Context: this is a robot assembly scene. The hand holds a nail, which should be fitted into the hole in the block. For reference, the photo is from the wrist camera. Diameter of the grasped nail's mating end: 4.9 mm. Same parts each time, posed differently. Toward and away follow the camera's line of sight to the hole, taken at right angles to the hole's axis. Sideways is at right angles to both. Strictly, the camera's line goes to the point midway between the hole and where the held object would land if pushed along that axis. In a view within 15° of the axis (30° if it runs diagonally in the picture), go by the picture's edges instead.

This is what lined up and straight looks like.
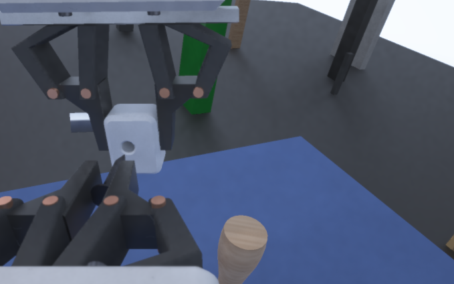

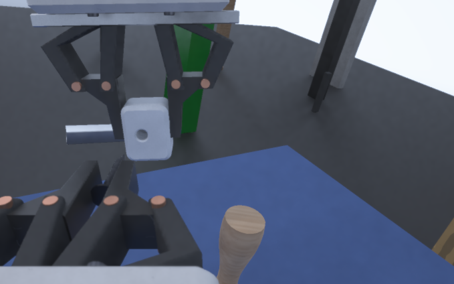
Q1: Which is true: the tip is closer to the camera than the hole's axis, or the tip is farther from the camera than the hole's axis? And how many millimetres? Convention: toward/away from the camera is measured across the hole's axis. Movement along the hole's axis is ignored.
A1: 0.1 mm closer
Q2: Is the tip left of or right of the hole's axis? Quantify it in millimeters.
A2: 4.2 mm left
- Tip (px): (124, 155)
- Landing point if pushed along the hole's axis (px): (134, 132)

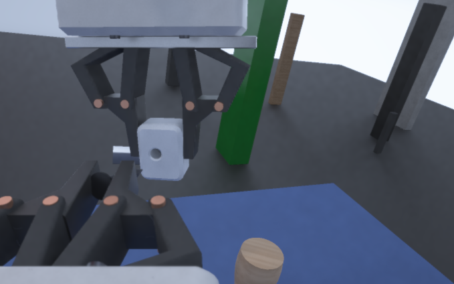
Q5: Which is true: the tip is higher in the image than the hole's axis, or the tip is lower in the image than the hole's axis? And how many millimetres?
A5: 2.9 mm higher
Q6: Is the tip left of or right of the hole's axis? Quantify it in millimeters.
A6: 2.5 mm right
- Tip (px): (142, 169)
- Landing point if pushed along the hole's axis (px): (159, 149)

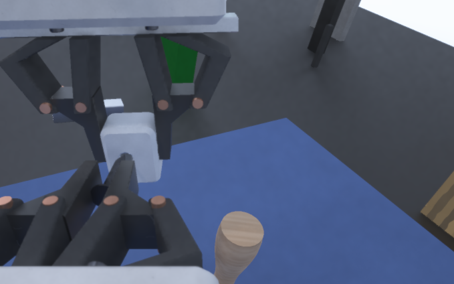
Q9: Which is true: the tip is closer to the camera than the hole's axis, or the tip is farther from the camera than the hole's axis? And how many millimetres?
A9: 3.1 mm closer
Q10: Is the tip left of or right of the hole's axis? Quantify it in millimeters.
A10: 1.3 mm left
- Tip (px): (124, 155)
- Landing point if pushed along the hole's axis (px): (124, 153)

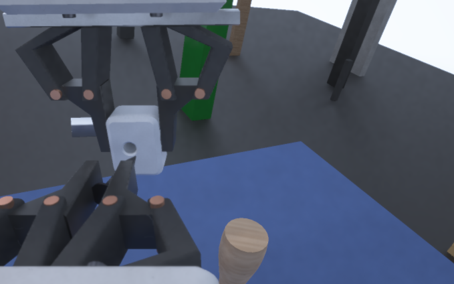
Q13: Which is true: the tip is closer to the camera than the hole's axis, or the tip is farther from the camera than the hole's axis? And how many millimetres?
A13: 2.4 mm closer
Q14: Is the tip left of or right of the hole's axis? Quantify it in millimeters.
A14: 4.0 mm right
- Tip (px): (135, 156)
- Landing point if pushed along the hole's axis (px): (139, 148)
